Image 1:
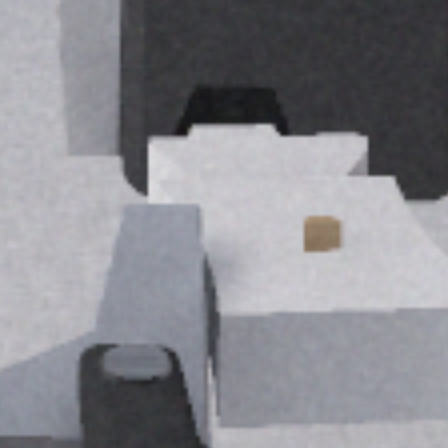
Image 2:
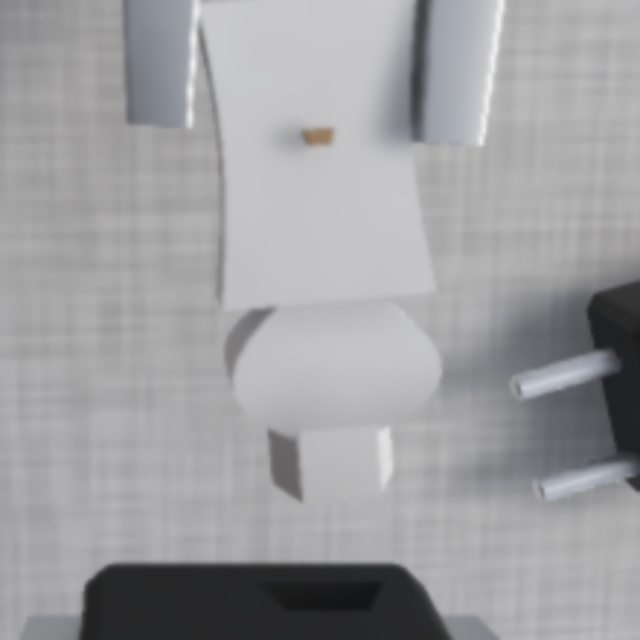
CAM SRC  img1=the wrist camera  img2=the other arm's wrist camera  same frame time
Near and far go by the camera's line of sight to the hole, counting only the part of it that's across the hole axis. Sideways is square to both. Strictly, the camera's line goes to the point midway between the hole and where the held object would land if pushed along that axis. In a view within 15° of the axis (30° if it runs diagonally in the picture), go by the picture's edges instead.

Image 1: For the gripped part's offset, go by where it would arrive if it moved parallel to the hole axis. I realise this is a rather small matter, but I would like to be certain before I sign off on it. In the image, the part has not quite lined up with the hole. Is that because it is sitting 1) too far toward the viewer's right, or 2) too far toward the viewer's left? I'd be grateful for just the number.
2

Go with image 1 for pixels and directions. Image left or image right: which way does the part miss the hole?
Image left

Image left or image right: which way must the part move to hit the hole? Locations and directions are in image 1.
Image right

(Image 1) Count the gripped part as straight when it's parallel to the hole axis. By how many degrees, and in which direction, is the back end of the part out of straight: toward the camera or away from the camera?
2°, away from the camera

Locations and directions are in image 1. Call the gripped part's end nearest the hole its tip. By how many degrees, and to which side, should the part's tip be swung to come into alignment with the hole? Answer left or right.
5 degrees, right
